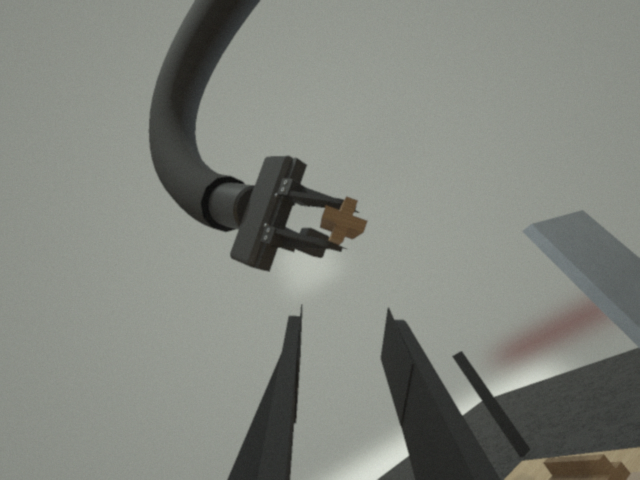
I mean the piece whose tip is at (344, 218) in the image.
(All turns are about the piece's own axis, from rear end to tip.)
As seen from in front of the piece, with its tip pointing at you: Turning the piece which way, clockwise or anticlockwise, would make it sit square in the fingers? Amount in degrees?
Anticlockwise, 1°
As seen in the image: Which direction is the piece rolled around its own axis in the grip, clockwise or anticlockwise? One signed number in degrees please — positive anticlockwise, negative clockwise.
-1
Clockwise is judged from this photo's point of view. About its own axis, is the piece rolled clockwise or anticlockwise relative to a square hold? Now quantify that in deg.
Clockwise, 1°
